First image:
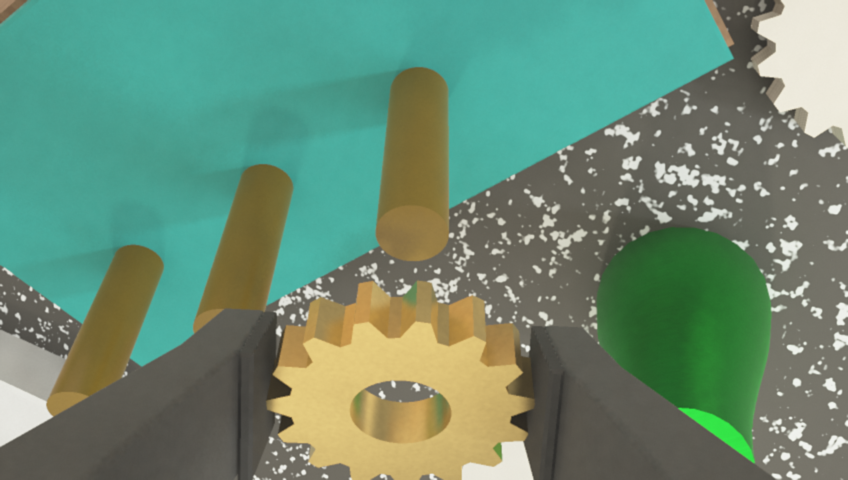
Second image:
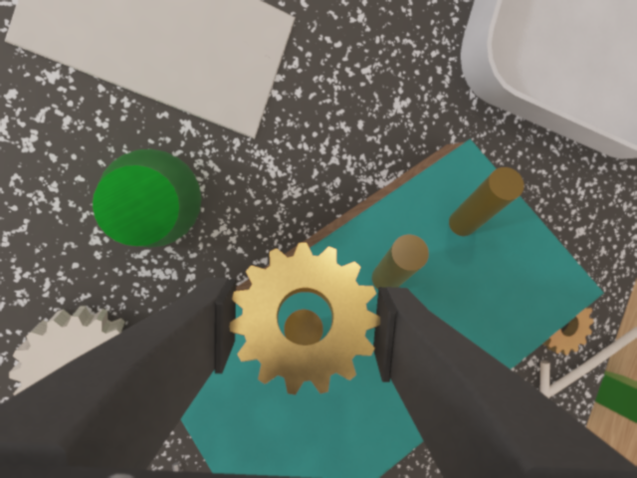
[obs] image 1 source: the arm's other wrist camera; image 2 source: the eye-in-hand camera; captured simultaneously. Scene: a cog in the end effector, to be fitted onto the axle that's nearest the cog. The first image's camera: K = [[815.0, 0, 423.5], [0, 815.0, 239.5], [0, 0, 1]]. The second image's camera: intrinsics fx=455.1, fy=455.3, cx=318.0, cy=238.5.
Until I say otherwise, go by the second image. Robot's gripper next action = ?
It's lined up and straight, so guide it straight on.
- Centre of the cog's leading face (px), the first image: (402, 371)
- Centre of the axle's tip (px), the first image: (412, 234)
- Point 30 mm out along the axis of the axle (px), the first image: (405, 366)
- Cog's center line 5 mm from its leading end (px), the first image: (401, 399)
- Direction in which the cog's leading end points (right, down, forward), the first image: [0.02, -0.65, 0.76]
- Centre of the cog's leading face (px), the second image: (305, 318)
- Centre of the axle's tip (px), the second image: (303, 328)
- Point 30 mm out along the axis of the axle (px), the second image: (303, 319)
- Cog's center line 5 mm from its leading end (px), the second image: (305, 316)
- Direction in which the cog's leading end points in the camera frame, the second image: [-0.03, 0.27, 0.96]
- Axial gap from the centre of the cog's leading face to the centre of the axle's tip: 31 mm
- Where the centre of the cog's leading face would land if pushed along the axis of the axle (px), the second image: (304, 328)
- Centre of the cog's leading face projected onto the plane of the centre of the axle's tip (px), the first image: (410, 234)
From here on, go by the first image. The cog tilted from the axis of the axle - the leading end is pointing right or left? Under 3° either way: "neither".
neither
